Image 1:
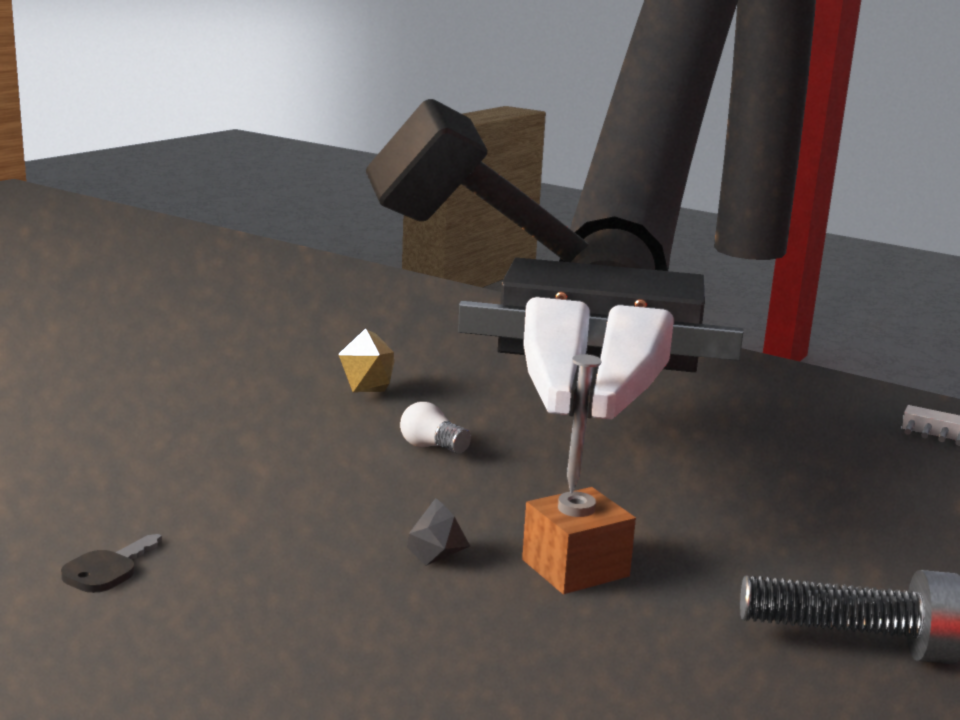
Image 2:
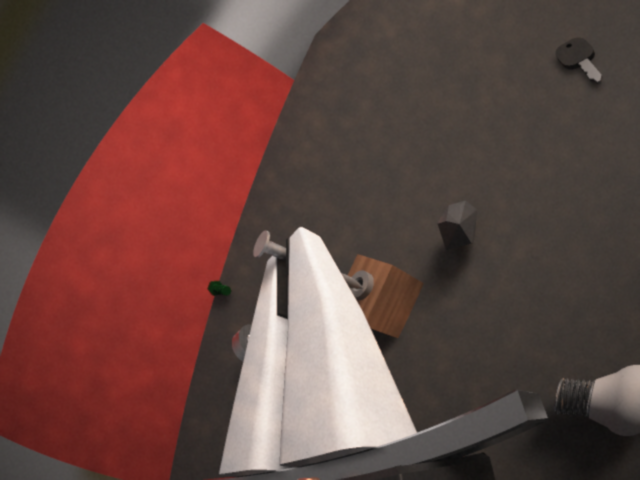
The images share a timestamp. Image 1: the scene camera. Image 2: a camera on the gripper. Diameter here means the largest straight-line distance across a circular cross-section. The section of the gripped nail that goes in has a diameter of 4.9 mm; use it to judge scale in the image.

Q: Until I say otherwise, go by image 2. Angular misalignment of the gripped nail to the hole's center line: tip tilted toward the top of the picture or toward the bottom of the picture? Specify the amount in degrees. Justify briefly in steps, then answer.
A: Tip at (363, 288)
50 mm back along its center line: (268, 247)
If it were straight, that would be at (270, 243)
The difference has a component of 4.2 px toward the bottom of the picture
At about 2.6 px/mm, that's 4.2 / 2.6 = 1.6 mm
Its rear end leans asin(1.6 / 50) = 2° that way, so its tip points toward the top of the picture
Final answer: up, 2 deg
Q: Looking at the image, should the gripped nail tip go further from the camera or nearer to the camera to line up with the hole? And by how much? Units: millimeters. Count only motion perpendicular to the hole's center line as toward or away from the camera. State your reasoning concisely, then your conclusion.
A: Image 2: tip at (363, 288), hole at (357, 283)
Image 1: tip at (571, 493), hole at (577, 499)
Let g be the gap along the axis, d the offset away from image 2's camera, and s the offset downward in image 2
s ≈ 0.8 mm
In image 2 it looks -3.0 mm out along the axis: 0.79 g + 0.61 d = -3.0
In image 1 it looks 2.2 mm out along the axis: 0.9 g - 0.36 d + 0.26 s = 2.2
Solving: g = 0.2 mm, d = -5.1 mm
Final answer: further, 5.1 mm
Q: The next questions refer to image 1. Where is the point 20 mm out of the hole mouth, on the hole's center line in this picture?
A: (581, 450)
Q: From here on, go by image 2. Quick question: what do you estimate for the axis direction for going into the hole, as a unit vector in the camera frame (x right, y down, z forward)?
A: [0.78, 0.42, 0.48]
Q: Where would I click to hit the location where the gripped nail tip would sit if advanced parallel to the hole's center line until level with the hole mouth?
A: (363, 288)
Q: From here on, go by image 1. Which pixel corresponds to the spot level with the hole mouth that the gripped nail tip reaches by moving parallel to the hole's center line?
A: (571, 493)
